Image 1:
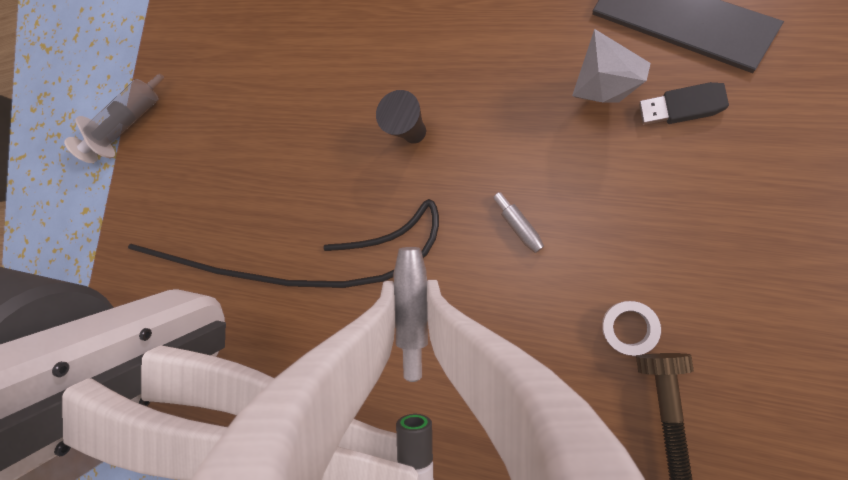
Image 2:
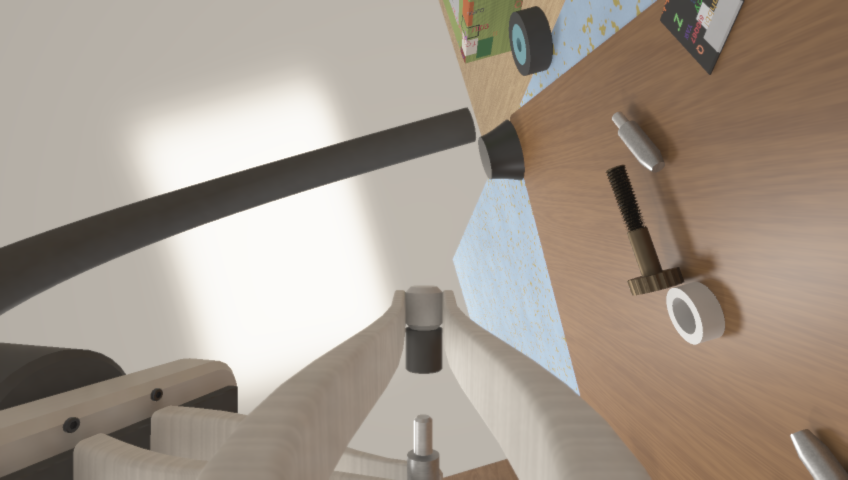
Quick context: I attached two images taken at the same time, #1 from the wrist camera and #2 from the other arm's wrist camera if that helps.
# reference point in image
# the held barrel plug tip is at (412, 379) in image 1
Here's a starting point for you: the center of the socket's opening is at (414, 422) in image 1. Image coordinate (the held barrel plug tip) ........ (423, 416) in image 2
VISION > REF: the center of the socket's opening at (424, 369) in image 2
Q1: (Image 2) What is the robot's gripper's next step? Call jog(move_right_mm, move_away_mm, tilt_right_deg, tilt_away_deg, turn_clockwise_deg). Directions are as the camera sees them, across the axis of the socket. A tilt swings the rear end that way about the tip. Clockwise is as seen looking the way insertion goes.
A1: jog(0.2, 0.0, 0, 0, 0)
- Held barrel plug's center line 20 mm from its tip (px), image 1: (411, 313)
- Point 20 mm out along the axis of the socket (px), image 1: (412, 358)
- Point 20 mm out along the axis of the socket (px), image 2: (424, 438)
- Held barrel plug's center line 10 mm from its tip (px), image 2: (423, 451)
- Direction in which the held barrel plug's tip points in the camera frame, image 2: [0.00, -1.00, 0.01]
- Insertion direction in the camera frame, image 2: [0.00, -1.00, 0.01]
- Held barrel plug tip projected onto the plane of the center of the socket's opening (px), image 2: (423, 369)
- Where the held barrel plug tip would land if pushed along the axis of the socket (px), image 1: (413, 422)
